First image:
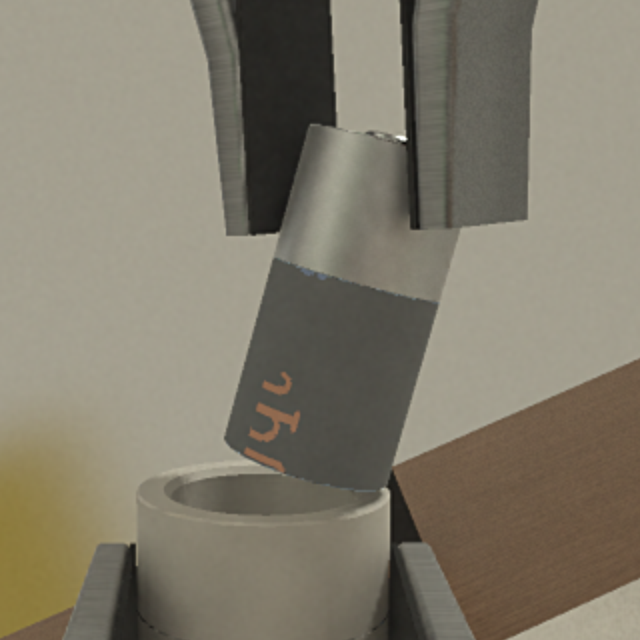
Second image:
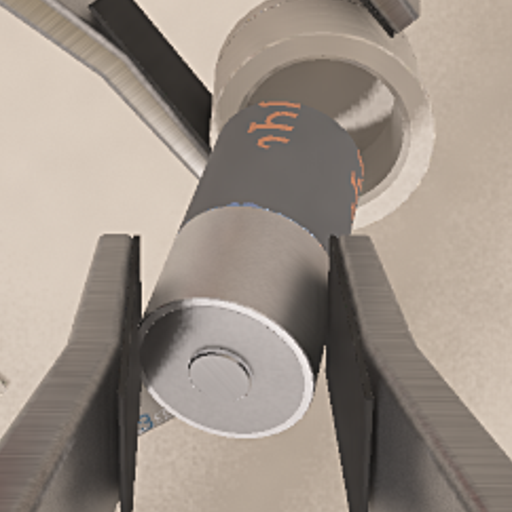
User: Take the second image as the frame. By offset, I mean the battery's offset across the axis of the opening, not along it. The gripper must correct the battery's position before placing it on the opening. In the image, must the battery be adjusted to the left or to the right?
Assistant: To the right

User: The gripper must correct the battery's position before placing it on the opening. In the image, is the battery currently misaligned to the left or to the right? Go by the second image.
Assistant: To the left

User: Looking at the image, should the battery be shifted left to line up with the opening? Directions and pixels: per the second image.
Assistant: No

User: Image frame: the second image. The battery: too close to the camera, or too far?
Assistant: Too far

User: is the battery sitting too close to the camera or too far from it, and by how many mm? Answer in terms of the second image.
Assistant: too far from the camera, 2.4 mm

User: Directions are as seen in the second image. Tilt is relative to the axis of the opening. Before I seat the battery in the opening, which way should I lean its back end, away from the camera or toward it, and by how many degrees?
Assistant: Toward the camera, by 8.1 degrees.

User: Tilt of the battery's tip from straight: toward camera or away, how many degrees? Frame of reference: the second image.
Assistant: Toward, 8.1°

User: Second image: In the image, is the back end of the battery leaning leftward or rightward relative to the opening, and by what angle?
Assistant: Leftward, 12.7°

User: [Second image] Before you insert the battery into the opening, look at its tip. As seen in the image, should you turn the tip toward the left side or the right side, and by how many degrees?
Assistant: The left side, 12.7 degrees

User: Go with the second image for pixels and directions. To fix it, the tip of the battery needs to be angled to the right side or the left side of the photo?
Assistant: It needs to be angled to the left side.
